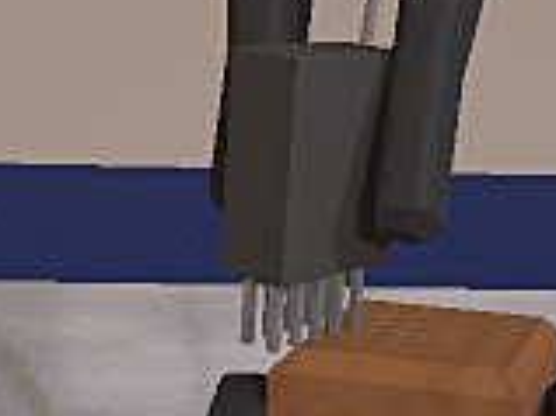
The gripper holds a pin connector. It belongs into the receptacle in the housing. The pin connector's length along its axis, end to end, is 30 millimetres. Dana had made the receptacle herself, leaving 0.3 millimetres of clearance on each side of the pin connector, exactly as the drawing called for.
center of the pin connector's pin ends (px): (301, 334)
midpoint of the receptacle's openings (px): (400, 325)
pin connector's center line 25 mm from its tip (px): (319, 99)
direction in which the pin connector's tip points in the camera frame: [-0.09, 0.93, 0.36]
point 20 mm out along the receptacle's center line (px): (408, 145)
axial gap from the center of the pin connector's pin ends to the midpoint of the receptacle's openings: 0.03 cm
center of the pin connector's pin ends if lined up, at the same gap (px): (401, 323)
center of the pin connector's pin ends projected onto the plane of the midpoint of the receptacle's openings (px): (301, 337)
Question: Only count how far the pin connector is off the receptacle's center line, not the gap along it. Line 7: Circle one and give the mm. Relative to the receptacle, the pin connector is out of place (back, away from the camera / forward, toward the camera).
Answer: Forward, toward the camera, 6.2 mm
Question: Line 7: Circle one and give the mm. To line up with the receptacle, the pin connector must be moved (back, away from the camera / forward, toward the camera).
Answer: Back, away from the camera, 6.2 mm
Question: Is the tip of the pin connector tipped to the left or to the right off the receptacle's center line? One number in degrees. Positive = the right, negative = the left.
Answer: -3
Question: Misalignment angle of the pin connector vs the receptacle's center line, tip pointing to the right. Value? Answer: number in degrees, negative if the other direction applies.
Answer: -3
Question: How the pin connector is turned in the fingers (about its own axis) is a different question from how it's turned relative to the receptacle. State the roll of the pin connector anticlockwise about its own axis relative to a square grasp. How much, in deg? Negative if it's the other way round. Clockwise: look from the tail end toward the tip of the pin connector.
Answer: -19
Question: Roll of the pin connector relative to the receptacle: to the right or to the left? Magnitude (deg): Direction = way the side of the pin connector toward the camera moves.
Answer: left, 19°
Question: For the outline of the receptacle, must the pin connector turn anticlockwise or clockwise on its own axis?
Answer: anticlockwise
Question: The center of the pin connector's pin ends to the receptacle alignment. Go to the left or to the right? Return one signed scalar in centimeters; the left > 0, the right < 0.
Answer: -1.09
